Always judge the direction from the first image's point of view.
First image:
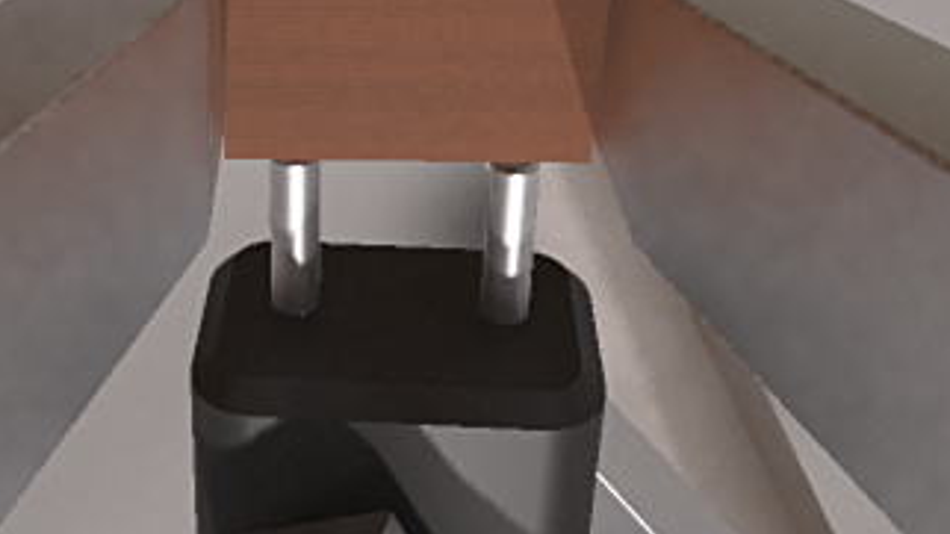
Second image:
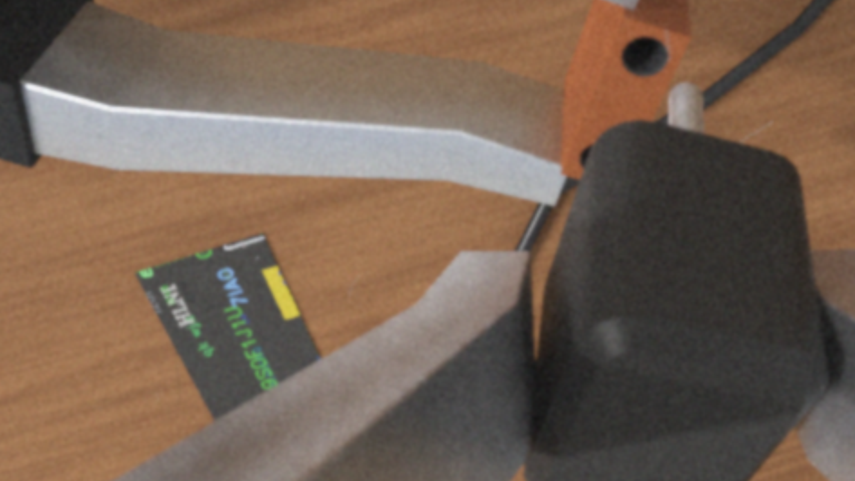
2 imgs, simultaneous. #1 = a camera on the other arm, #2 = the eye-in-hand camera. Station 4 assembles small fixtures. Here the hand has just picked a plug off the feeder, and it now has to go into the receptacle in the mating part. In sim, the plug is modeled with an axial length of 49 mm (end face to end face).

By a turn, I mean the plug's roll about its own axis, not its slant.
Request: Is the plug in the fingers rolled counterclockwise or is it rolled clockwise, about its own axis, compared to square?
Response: counterclockwise
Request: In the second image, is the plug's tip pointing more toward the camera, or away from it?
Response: away
